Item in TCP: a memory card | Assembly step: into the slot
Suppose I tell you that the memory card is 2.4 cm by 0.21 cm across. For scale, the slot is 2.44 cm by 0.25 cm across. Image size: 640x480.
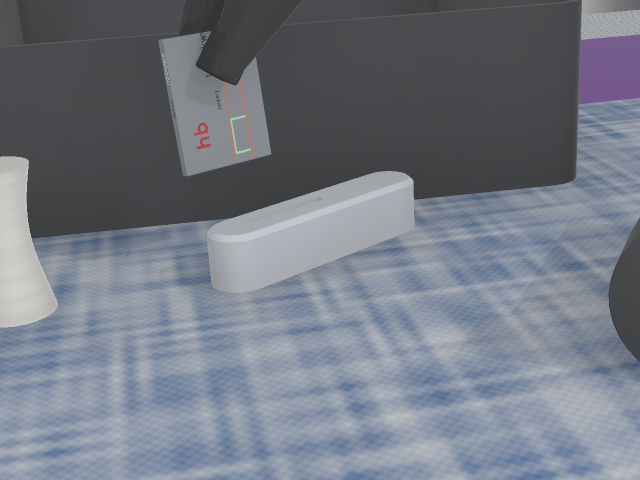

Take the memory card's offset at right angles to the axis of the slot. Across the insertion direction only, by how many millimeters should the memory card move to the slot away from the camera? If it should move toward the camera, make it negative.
-2.8 mm

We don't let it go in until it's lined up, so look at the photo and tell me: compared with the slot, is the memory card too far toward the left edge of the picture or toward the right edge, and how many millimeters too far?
Toward the left edge, 12.5 mm

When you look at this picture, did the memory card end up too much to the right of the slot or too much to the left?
left

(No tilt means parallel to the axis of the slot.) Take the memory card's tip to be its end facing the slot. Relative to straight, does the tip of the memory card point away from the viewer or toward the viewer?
toward

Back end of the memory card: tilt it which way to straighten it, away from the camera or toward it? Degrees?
Toward the camera, 6°

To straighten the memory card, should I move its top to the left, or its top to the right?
Top to the right

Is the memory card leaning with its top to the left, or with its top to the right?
Top to the left
